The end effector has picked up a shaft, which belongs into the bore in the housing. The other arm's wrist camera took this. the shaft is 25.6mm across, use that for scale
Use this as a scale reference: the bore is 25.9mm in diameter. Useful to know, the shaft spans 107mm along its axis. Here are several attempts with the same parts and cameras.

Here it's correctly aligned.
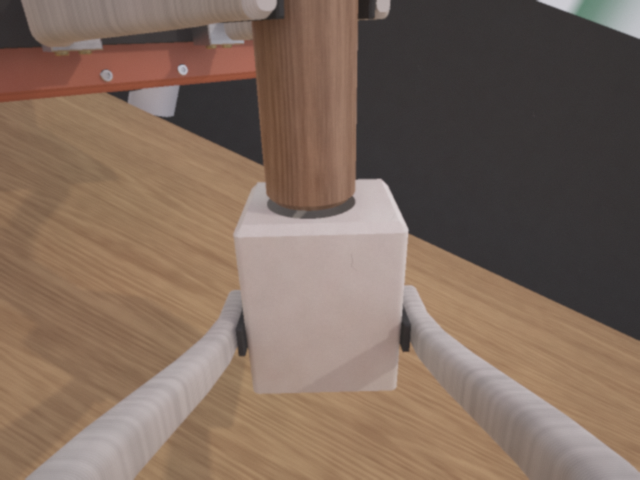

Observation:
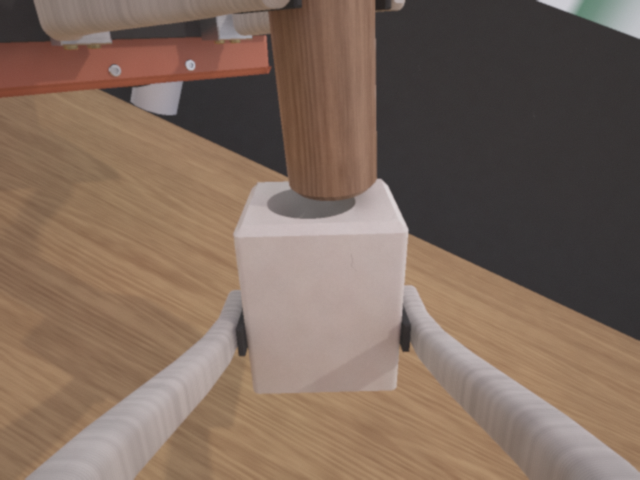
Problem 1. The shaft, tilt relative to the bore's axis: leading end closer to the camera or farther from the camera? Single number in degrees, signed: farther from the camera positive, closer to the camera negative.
3

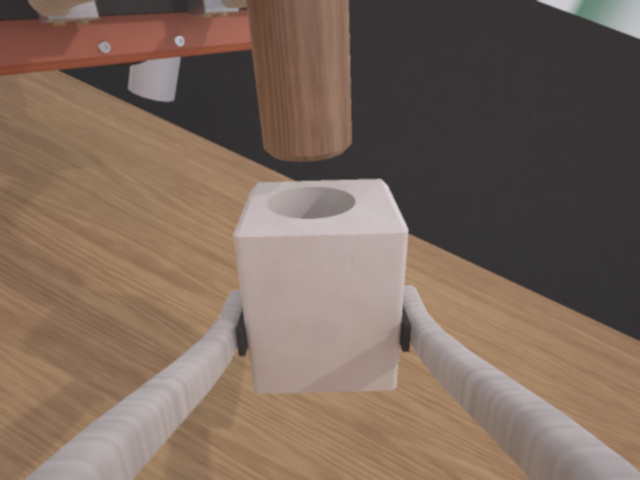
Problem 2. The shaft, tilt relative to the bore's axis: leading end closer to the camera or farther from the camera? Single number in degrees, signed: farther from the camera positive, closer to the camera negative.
2

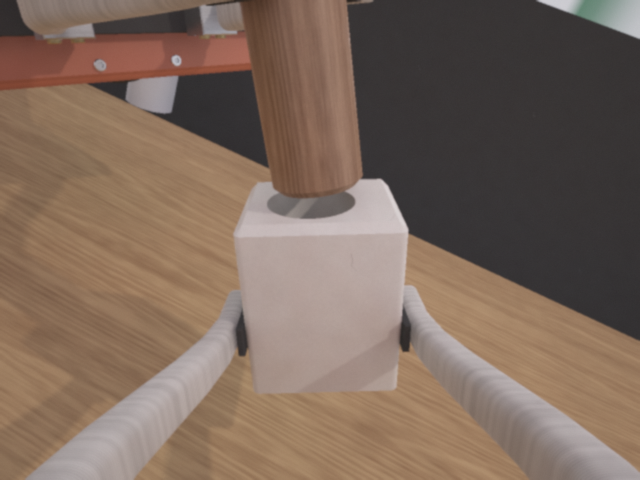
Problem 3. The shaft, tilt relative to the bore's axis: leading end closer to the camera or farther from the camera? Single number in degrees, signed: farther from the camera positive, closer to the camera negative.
-4

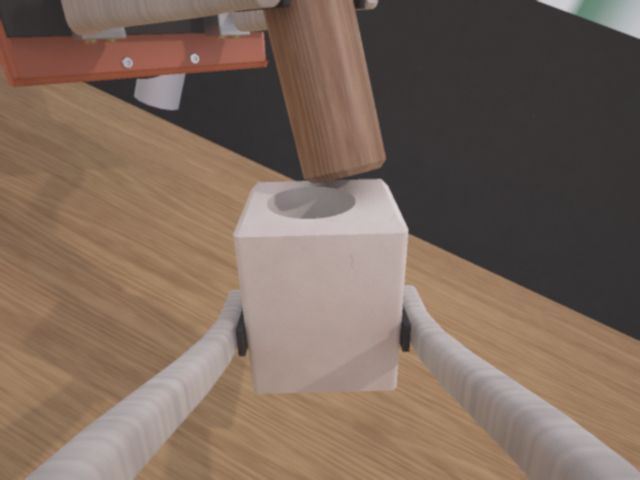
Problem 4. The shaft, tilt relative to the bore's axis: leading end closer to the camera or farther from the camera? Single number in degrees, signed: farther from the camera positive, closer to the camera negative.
-16

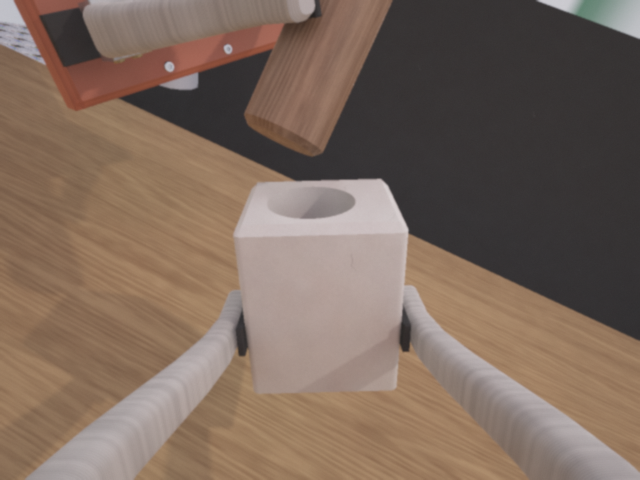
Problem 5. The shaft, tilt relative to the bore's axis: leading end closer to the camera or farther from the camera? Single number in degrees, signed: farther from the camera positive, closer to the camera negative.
-21

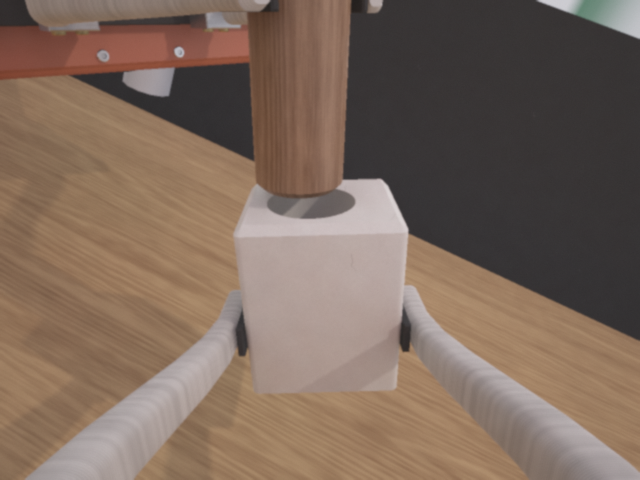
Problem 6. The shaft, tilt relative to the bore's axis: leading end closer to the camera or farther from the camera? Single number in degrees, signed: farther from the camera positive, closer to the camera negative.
1

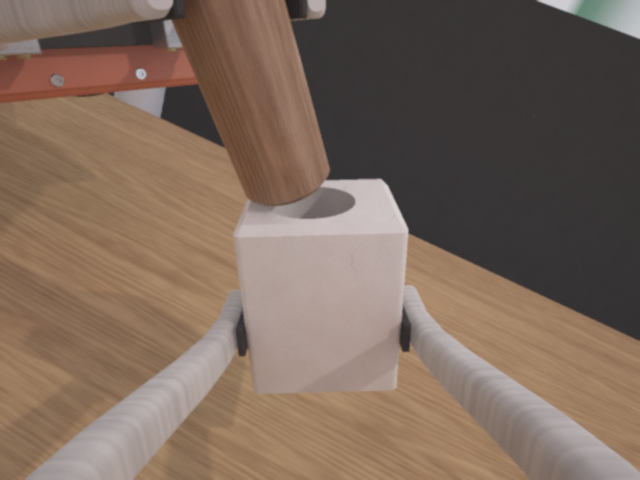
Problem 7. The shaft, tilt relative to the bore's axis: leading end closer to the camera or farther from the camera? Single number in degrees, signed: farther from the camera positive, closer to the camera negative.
11
